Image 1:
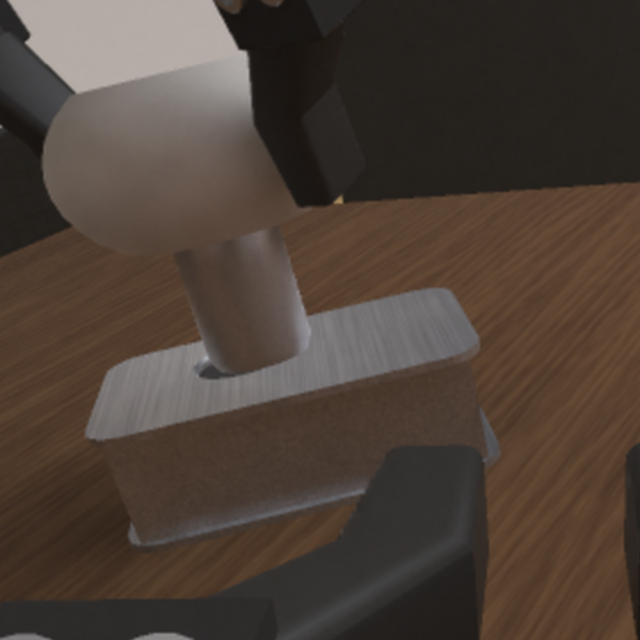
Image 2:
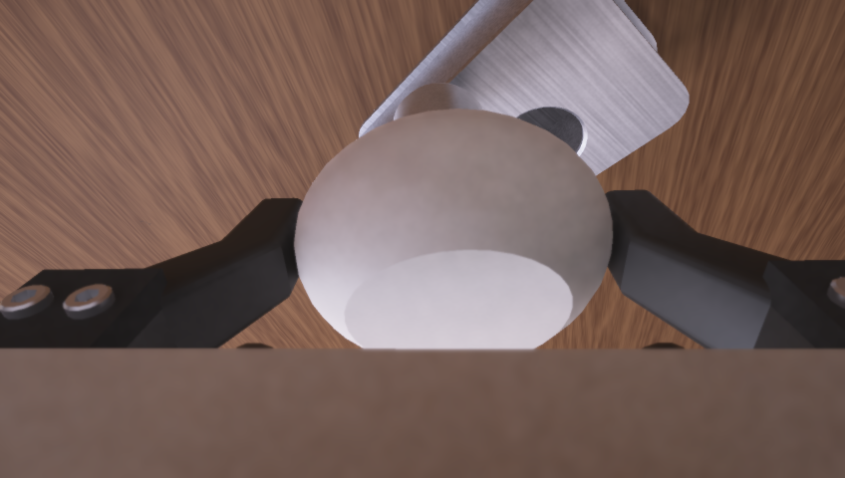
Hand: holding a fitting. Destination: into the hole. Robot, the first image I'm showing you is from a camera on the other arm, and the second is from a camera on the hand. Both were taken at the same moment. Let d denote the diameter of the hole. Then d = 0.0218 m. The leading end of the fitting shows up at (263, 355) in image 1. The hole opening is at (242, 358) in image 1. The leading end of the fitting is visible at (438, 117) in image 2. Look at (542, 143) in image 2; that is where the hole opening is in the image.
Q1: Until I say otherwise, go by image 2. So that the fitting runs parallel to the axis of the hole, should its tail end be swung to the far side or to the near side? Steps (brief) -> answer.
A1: If it were straight, the fitting would be seen about 34° from end-on
It's seen about 36° from end-on
Its tail end leans 36 - 34 = 2° to the far side, so its leading end points to the near side
Answer: Near side
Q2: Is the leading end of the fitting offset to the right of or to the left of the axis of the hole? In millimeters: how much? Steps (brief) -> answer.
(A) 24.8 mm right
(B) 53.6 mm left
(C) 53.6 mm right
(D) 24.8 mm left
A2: Leading end at (438, 117), hole at (542, 143)
Gap along the axis ≈ 9.6 mm
Pushed straight in, it lands at (438, 95)
Its miss has a component of 97.2 px left
Scale that way ≈ 3.92 px/mm
Offset = 97.2 / 3.92 = 24.8 mm
Answer: D
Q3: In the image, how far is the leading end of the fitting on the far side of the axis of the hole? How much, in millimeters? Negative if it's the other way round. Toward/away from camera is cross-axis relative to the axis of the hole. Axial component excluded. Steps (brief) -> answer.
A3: Image 2: leading end at (438, 117), hole at (542, 143)
Image 1: leading end at (263, 355), hole at (242, 358)
Let g be the gap along the axis, d the offset away from image 2's camera, and s the offset to the right in image 2
s ≈ -24.8 mm
In image 2 it looks -12.1 mm out along the axis: 0.63 g + 0.77 d + 0.11 s = -12.1
In image 1 it looks -0.7 mm out along the axis: 0.95 g + 0.22 d + 0.21 s = -0.7
Solving: g = 9.3 mm, d = -19.8 mm
Answer: -19.8
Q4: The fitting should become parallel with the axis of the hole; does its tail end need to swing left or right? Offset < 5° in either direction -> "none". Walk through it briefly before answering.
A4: Leading end at (438, 117)
50 mm back along its center line: (455, 298)
If it were straight, that would be at (436, 293)
The difference has a component of 16.8 px right
At about 5.94 px/mm, that's 16.8 / 5.94 = 2.8 mm
Its tail end leans asin(2.8 / 50) = 3° that way, so its leading end points left
Answer: none
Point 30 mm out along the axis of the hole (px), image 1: (201, 230)
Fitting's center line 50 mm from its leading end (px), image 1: (180, 95)
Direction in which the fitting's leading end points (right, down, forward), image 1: [0.21, 0.87, 0.44]
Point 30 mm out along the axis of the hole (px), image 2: (560, 225)
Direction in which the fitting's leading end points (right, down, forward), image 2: [-0.03, -0.76, 0.65]
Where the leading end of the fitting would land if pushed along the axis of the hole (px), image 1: (276, 398)
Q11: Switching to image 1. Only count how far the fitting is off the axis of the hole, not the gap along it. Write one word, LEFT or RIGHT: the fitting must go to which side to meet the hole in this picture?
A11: LEFT
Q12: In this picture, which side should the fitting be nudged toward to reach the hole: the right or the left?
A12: It should be nudged toward the left.
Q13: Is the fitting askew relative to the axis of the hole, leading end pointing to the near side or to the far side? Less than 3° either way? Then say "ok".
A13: Near side
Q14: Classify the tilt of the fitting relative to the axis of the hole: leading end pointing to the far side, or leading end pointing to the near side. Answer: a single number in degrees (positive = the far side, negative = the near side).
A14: -4
